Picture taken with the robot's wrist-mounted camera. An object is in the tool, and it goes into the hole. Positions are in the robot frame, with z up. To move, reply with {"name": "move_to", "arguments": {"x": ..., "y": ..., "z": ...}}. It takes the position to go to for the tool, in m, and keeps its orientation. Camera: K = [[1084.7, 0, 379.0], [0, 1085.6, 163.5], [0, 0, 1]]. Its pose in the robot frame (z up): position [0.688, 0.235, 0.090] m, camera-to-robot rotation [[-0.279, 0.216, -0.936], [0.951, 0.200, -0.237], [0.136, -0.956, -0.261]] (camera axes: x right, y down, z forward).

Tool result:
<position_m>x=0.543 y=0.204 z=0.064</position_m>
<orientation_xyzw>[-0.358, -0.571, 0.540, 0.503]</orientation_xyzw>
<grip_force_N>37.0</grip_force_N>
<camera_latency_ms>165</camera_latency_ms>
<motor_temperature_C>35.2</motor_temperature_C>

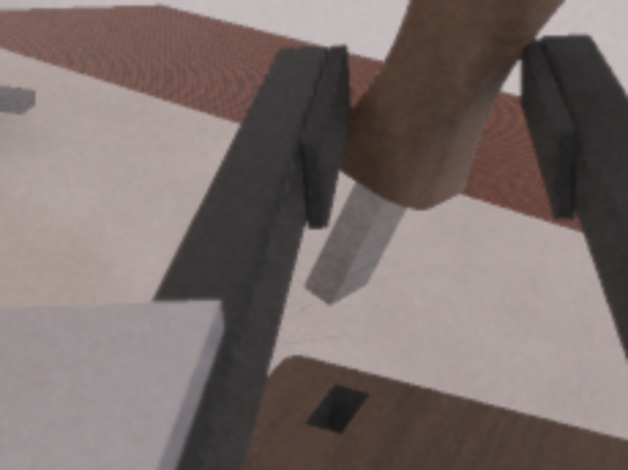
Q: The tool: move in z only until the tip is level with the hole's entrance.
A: {"name": "move_to", "arguments": {"x": 0.543, "y": 0.204, "z": 0.054}}
